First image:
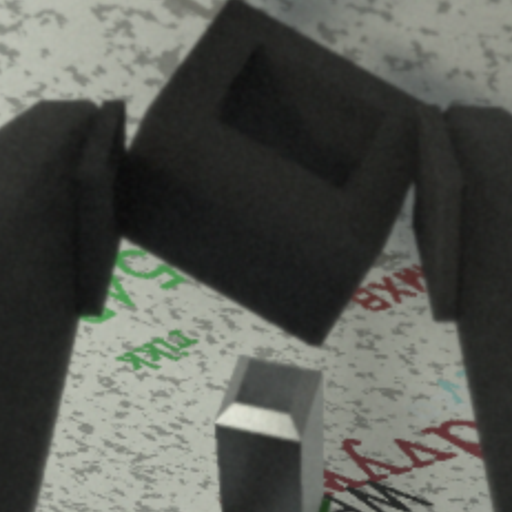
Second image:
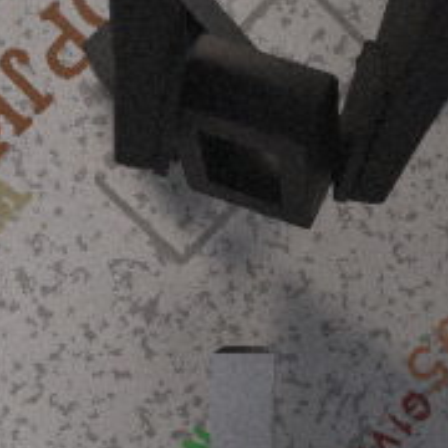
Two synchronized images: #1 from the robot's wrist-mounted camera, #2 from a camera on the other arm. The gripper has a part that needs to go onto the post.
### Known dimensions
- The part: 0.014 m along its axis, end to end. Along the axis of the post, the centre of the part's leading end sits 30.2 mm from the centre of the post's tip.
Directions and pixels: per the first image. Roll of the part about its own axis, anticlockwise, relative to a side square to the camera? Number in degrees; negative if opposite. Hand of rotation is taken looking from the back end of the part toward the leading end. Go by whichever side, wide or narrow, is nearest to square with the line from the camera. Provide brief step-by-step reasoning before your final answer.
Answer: Across its leading end, its midline runs from [139, 153] to [353, 275]
Square to the camera, that would run from [139, 153] to [353, 274]
So it's rolled about 0°
=> 0
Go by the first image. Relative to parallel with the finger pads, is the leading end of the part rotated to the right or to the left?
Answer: left
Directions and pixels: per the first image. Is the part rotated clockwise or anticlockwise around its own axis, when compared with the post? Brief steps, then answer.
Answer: Across its leading end, its midline runs from [139, 153] to [353, 275]
Matched to the post, that would run from [136, 158] to [355, 269]
So it's rolled about 4° clockwise
=> clockwise
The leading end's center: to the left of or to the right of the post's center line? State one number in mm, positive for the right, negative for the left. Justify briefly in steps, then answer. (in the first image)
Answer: Leading end at [246, 213], post at [269, 386]
Gap along the axis ≈ 30.2 mm
Pushed straight on, it lands at [256, 406]
Its miss has a component of 13.8 px to the left
Scale that way ≈ 9.0 px/mm
Offset = 13.8 / 9.0 = 1.5 mm
=> -1.5
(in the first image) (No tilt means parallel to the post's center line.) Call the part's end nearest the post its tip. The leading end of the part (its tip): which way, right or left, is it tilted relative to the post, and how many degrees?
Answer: Left, 24°
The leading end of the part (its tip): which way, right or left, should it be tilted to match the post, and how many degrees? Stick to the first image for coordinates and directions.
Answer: Right, 24°
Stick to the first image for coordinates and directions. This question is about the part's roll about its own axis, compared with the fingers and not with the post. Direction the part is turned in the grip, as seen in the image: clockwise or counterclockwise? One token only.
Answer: clockwise
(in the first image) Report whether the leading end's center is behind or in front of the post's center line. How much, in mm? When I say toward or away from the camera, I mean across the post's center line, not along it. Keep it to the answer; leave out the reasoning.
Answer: in front, 2.7 mm
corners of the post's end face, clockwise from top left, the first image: [249, 359], [303, 370], [289, 414], [233, 403]
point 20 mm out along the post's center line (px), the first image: [263, 263]
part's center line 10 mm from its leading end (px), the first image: [285, 143]
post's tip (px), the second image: [244, 350]
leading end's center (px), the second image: [241, 169]
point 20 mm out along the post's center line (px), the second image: [245, 235]
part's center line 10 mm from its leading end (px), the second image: [264, 122]
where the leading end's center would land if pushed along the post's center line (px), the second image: [239, 345]
